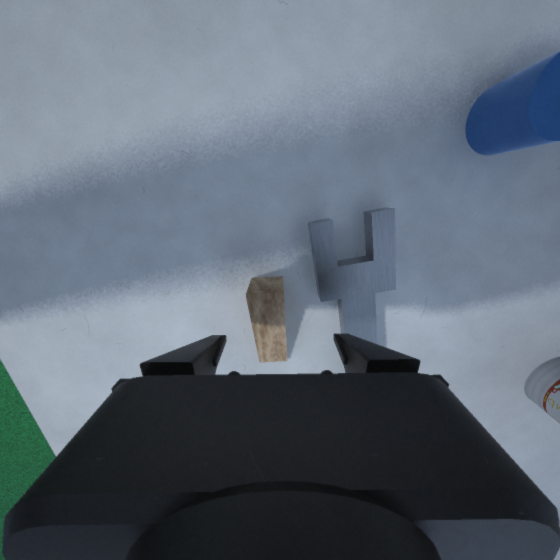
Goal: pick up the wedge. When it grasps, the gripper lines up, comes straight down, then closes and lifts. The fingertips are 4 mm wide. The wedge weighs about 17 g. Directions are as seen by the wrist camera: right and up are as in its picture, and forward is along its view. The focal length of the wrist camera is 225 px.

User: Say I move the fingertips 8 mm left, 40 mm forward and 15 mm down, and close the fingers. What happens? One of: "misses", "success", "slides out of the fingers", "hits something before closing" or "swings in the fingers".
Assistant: success

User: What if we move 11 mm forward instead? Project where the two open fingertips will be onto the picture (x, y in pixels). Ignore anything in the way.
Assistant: (231, 333) and (329, 331)

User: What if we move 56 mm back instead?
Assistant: (187, 379) and (372, 377)

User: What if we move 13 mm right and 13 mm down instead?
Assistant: (248, 359) and (355, 358)

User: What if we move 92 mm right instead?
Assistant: (383, 337) and (489, 336)

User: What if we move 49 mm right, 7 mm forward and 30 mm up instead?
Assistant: (308, 285) and (409, 284)
